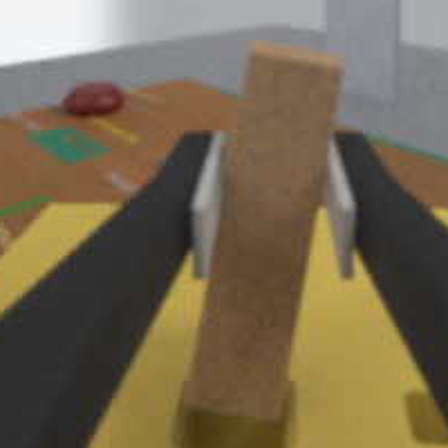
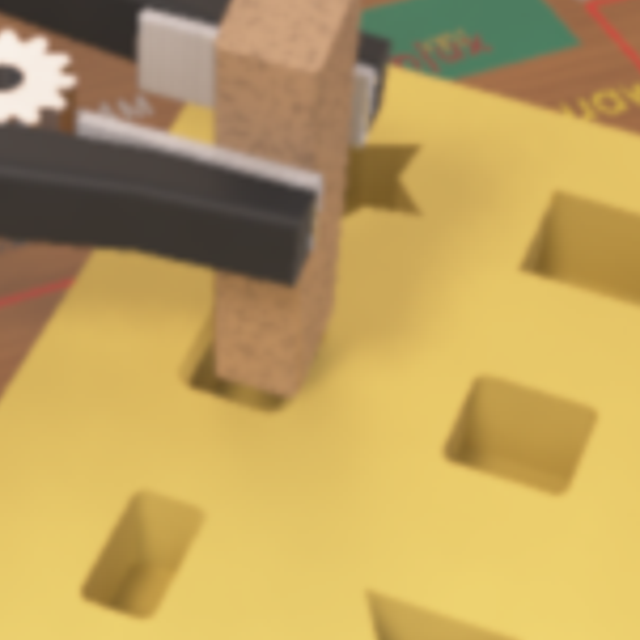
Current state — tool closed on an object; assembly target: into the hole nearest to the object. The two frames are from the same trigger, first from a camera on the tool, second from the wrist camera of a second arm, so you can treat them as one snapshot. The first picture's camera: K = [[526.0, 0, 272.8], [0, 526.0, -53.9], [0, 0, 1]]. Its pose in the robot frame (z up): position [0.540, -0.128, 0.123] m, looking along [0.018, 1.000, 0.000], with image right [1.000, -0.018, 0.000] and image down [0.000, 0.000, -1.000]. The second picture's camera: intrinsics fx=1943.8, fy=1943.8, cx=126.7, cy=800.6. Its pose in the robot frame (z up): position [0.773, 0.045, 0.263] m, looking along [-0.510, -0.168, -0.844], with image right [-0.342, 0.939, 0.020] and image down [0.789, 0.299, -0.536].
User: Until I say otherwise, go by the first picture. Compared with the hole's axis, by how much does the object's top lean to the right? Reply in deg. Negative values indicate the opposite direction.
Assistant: 10.5
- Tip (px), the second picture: (274, 339)

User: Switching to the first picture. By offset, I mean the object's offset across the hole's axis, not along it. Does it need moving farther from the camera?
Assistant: No.

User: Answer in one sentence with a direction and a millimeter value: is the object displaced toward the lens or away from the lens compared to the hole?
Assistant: It is displaced 3.3 mm away from the lens.
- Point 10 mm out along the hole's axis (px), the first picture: (236, 365)
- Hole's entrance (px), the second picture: (254, 349)
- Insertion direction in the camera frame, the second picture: [-0.02, 0.54, 0.84]
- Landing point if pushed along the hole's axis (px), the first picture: (234, 398)
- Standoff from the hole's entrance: 3.1 mm
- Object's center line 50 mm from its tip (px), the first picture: (275, 164)
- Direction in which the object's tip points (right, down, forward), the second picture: [0.04, 0.38, 0.92]
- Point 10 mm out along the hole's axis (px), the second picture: (258, 306)
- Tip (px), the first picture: (234, 384)
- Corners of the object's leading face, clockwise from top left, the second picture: (253, 280), (336, 303), (296, 399), (212, 374)
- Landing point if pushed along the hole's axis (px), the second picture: (273, 352)
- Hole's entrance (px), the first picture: (236, 411)
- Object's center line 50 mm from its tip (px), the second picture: (283, 134)
